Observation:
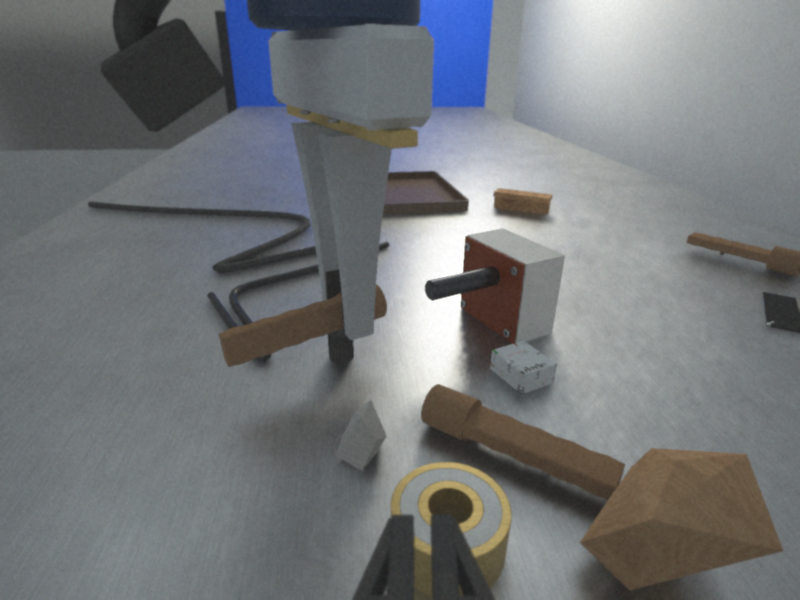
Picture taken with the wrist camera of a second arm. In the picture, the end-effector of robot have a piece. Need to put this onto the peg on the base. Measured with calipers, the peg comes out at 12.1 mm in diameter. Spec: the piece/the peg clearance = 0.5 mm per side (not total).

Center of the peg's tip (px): (429, 290)
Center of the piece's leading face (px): (378, 299)
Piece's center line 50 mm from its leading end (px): (292, 328)
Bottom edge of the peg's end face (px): (431, 299)
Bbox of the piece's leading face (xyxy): [369, 282, 387, 316]
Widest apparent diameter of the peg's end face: 18 px
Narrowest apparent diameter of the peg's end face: 9 px
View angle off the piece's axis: 64 degrees
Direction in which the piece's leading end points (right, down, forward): [0.84, -0.28, 0.47]

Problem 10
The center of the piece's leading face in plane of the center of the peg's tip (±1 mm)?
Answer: No
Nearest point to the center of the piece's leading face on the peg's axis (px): (382, 301)
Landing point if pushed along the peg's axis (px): (423, 289)

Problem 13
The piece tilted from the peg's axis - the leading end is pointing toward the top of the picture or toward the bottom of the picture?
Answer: Up

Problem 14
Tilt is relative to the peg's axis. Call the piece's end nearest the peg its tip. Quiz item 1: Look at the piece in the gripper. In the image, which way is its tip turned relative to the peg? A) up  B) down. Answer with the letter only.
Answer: A

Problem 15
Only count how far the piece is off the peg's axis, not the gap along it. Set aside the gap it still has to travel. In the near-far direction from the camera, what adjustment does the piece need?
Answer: Move it nearer the camera.

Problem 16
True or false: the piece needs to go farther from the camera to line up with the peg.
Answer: False

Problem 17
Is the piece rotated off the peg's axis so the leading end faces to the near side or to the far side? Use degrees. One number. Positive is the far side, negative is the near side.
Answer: 2
